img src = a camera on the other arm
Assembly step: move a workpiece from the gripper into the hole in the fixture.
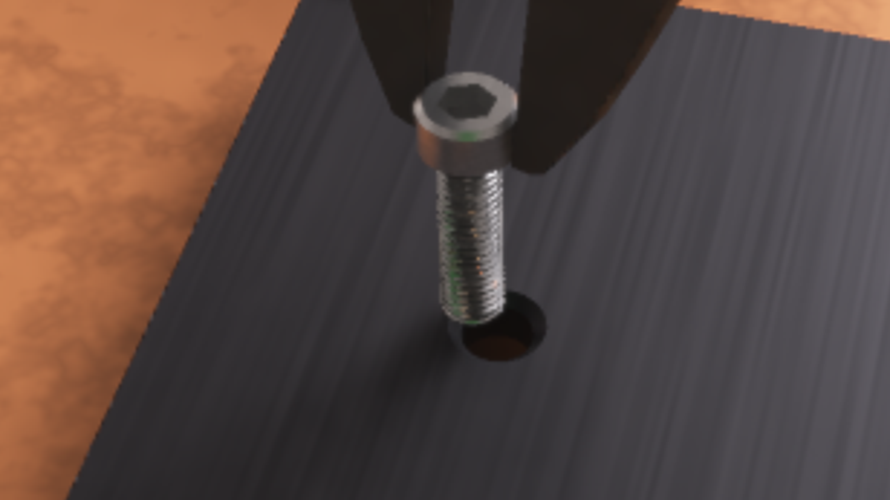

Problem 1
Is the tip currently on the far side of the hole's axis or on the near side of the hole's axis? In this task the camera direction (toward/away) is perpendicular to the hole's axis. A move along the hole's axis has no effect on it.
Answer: far side
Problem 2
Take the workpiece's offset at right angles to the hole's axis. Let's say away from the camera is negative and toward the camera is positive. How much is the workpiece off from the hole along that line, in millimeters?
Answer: -2.2 mm
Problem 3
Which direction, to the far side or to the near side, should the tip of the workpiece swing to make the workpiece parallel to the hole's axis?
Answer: far side
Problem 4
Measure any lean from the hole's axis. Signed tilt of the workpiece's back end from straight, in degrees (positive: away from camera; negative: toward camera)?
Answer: +3°
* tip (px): [472, 304]
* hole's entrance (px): [497, 325]
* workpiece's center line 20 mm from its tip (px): [469, 186]
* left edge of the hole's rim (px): [460, 325]
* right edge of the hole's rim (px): [534, 325]
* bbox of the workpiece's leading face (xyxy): [442, 283, 502, 325]
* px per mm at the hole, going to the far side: 5.9
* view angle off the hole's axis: 42°
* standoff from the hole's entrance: 1.6 mm
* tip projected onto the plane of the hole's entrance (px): [472, 312]
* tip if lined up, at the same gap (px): [497, 317]
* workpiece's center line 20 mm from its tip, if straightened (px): [471, 192]
